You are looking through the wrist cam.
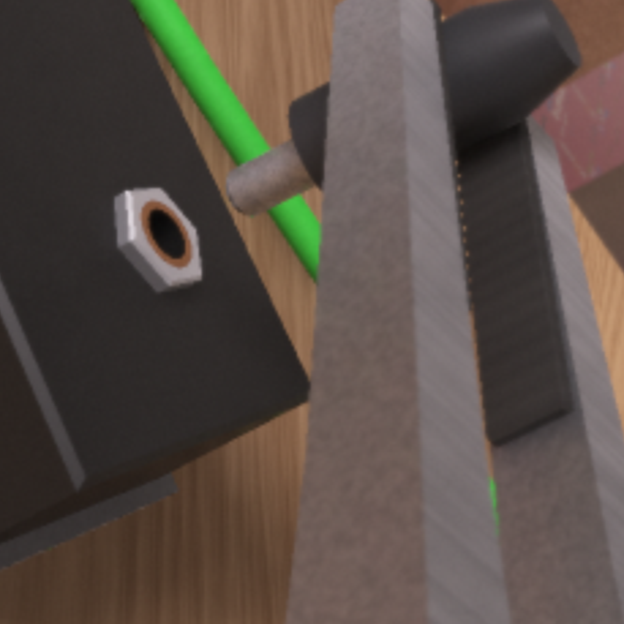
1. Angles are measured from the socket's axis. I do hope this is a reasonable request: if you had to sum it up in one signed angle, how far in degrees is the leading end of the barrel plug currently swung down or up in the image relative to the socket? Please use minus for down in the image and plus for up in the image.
+3.6°
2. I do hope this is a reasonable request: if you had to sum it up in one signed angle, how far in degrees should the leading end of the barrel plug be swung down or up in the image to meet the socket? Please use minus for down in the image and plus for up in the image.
-3.6°
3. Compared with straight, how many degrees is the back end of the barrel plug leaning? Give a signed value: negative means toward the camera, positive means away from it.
+2.3°
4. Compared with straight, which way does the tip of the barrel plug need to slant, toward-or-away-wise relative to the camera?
Away from the camera
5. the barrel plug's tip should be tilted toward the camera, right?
no
